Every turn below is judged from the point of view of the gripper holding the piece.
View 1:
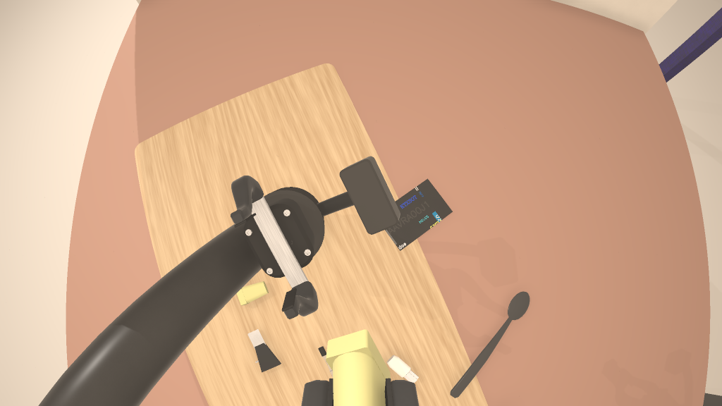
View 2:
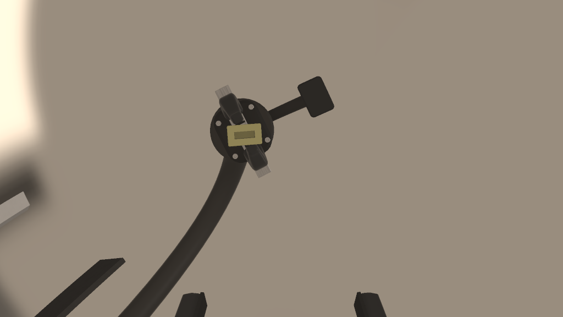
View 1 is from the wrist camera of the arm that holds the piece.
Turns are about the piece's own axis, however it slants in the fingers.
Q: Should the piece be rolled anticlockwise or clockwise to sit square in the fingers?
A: clockwise
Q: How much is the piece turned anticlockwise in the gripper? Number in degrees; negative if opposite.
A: 22
